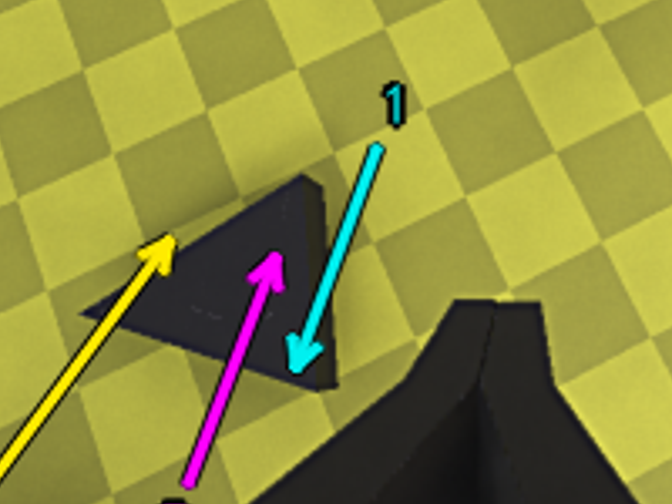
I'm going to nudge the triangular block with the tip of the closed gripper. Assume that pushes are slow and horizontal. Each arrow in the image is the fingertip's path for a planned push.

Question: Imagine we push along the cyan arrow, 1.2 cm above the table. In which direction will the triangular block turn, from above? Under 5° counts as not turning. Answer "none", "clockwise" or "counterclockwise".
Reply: clockwise
